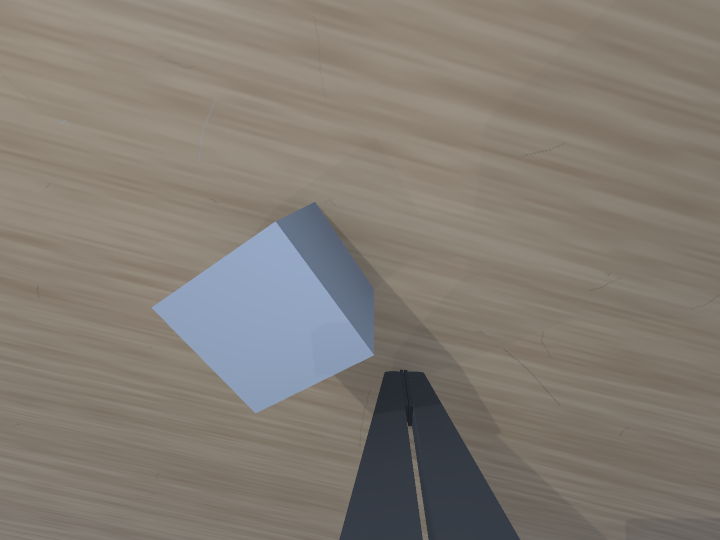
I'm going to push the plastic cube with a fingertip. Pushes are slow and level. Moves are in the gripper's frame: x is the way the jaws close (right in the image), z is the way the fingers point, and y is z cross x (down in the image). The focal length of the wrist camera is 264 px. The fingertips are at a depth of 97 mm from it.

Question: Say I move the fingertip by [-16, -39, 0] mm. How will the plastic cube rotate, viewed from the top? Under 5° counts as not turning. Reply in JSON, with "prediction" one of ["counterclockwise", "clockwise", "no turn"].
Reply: {"prediction": "counterclockwise"}
